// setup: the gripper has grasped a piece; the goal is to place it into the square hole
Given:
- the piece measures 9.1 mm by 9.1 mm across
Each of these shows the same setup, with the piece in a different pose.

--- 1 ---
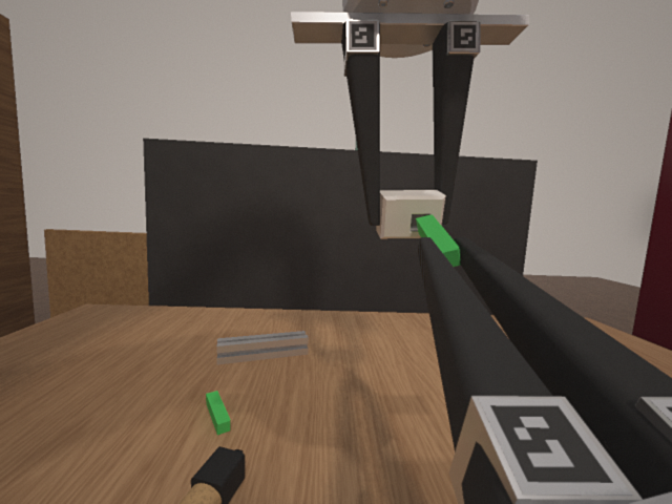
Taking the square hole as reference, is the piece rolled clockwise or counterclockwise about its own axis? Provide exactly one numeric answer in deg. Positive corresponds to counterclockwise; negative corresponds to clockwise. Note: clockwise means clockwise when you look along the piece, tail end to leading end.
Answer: 15.4
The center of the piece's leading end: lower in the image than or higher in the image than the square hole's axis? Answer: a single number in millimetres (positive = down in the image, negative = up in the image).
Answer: 0.1
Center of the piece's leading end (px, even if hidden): (425, 223)
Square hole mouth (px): (420, 223)
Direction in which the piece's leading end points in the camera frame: [0.01, -0.45, 0.89]

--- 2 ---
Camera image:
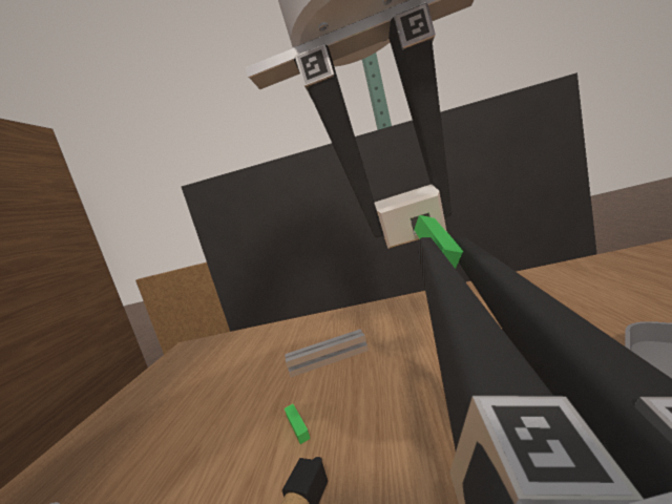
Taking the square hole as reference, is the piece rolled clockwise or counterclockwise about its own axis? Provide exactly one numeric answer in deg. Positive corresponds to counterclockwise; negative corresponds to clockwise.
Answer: -30.1
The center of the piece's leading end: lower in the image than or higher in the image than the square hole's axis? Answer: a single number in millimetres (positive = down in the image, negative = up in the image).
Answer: -0.3
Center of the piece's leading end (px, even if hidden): (424, 223)
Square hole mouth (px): (421, 224)
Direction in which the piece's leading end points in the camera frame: [-0.01, -0.45, 0.89]

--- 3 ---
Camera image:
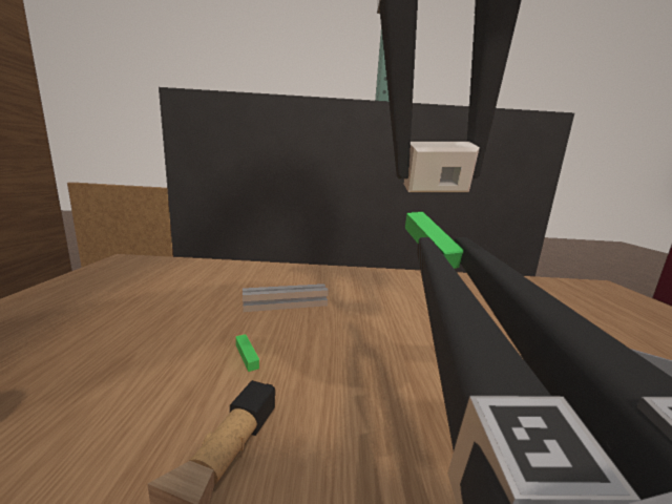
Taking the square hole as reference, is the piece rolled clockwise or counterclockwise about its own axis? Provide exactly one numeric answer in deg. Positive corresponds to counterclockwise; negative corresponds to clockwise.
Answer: -0.1
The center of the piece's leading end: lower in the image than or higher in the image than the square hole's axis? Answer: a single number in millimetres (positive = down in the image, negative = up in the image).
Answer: 20.7
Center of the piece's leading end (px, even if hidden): (413, 219)
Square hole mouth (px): (450, 176)
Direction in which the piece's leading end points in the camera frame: [-0.19, -0.52, 0.83]

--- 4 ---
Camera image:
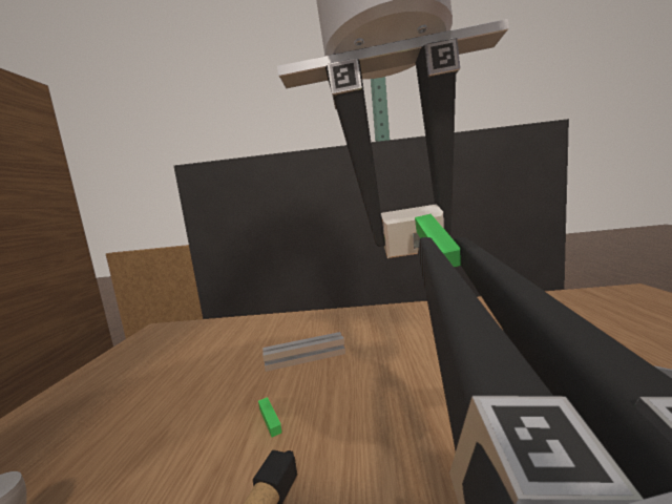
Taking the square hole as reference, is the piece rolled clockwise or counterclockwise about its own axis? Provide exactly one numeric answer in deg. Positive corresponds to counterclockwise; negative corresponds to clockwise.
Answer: 3.5
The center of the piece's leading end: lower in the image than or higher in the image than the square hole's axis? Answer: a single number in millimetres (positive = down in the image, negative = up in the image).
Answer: -13.5
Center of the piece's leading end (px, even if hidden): (423, 222)
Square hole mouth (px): (422, 239)
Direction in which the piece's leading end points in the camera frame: [-0.02, -0.47, 0.88]

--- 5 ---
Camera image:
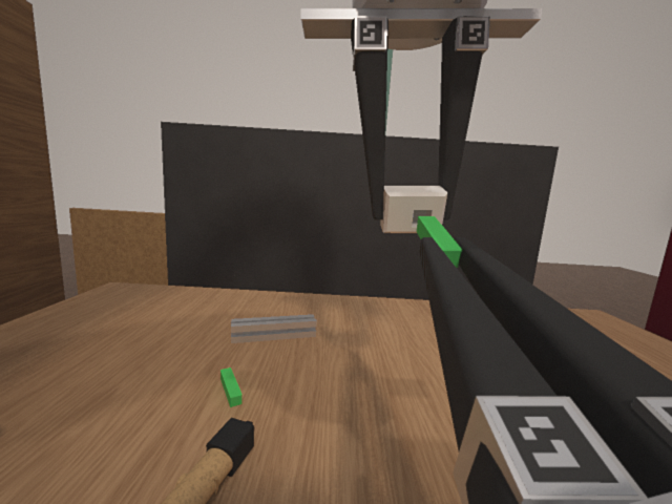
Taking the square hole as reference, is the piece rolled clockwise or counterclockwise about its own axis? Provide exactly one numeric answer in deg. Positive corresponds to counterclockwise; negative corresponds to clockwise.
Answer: 0.0
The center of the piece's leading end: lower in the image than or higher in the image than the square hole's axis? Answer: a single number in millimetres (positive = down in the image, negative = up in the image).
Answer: 0.0
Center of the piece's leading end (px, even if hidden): (425, 223)
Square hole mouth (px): (421, 218)
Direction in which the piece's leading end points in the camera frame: [0.01, -0.45, 0.89]

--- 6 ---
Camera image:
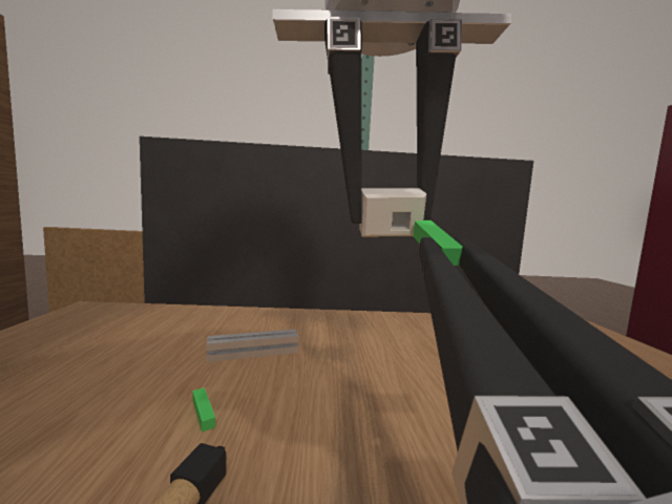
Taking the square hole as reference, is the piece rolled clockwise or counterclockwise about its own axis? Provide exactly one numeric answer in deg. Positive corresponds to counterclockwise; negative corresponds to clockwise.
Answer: 0.3
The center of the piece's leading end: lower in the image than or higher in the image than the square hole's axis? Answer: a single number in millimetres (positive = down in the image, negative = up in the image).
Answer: 3.8
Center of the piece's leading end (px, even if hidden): (421, 228)
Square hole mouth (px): (401, 221)
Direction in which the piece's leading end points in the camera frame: [-0.04, -0.37, 0.93]

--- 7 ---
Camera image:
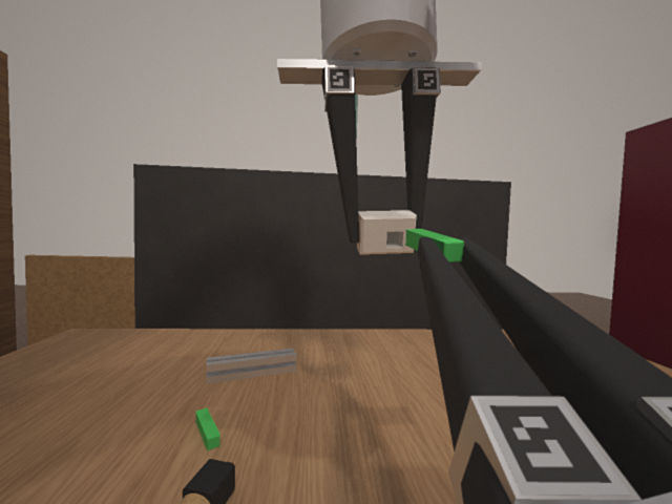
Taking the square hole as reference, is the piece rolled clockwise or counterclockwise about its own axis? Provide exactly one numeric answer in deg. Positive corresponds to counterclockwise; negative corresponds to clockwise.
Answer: 0.0
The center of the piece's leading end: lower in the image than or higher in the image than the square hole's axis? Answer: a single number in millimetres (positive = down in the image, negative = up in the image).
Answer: -6.8
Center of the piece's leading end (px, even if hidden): (412, 236)
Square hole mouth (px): (394, 239)
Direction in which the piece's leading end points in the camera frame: [-0.18, -0.20, 0.96]
